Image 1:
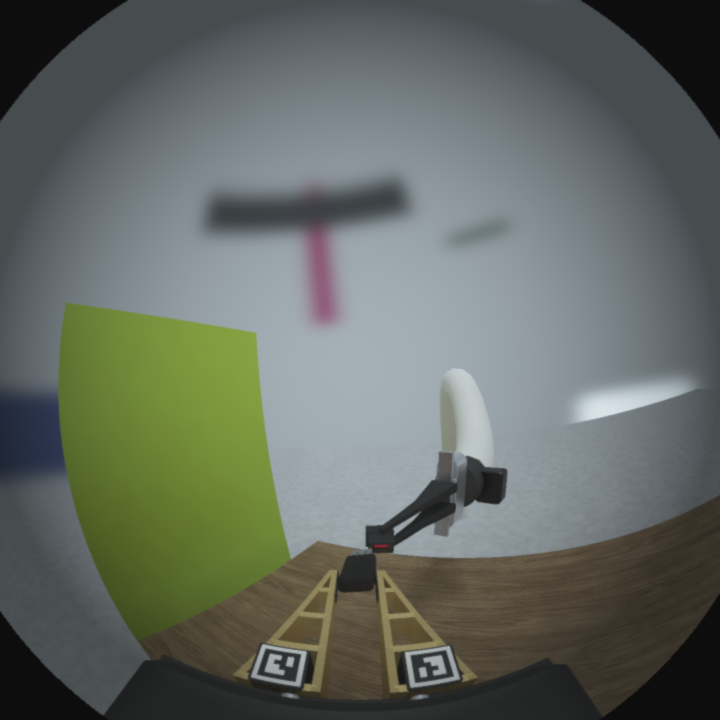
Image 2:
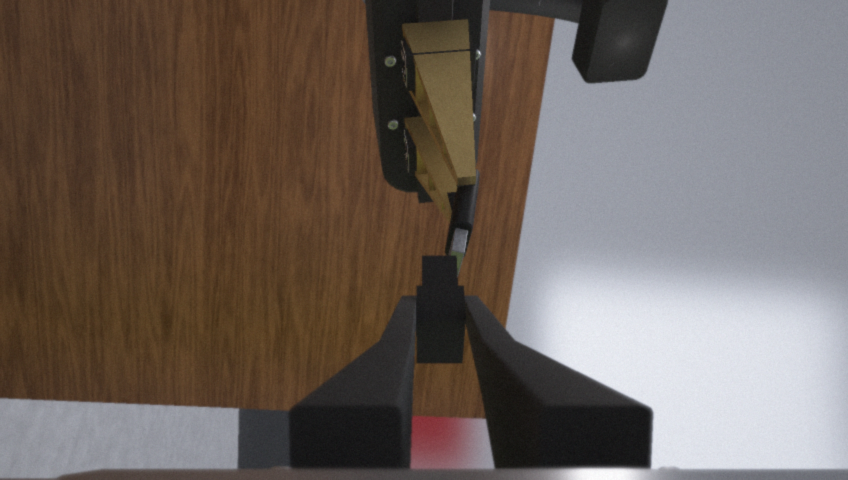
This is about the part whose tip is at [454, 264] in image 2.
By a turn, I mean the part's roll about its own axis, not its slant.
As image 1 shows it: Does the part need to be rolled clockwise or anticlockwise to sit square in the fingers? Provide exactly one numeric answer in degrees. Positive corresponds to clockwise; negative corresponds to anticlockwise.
9
